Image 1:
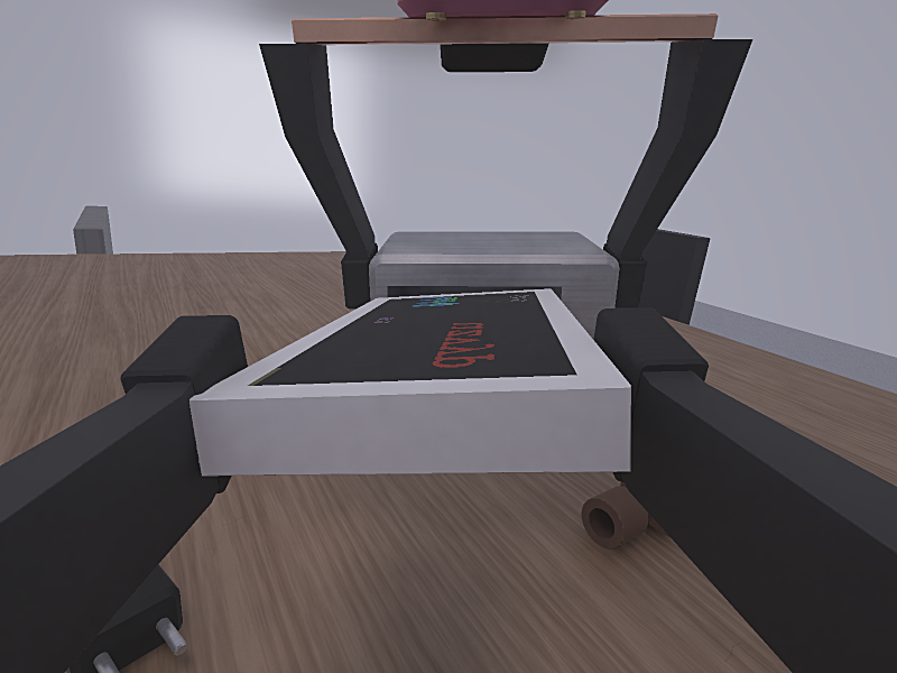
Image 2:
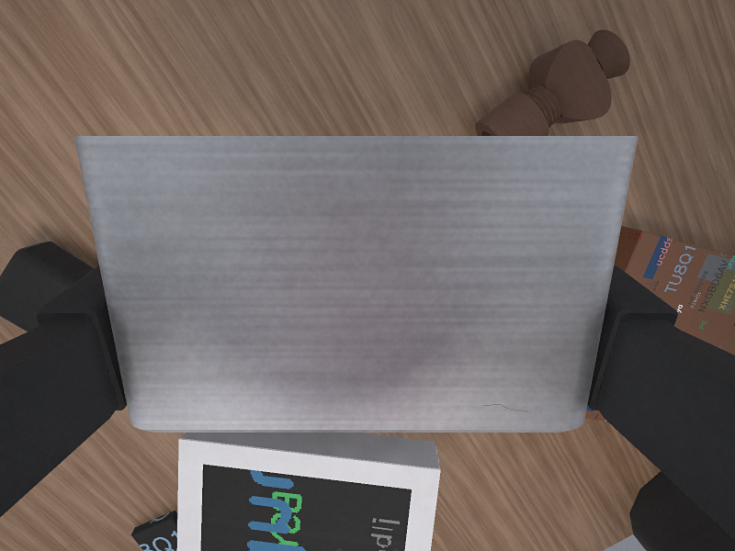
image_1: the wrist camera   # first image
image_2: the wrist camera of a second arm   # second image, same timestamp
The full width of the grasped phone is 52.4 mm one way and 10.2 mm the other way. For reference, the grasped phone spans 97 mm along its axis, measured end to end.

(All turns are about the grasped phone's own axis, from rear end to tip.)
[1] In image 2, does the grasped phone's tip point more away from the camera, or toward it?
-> toward
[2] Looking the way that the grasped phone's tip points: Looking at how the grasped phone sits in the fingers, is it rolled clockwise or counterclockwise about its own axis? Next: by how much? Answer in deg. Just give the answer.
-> 3 degrees counterclockwise
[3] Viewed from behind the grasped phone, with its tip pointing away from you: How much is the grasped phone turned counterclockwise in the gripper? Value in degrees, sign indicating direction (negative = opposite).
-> 3
